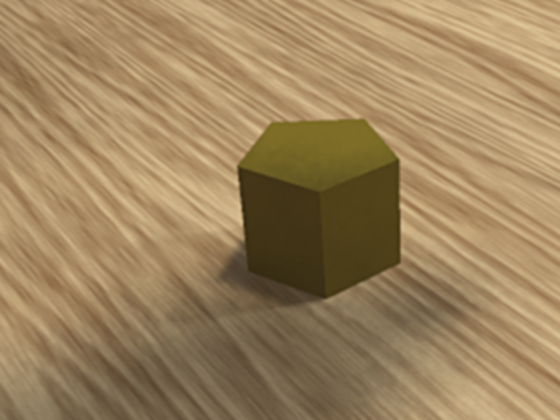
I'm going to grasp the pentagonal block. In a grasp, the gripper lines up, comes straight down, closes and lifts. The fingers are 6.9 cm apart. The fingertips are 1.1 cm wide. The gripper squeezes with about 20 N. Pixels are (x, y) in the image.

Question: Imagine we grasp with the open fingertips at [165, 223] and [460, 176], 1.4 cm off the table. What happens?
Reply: It's held firmly, and lifts cleanly.
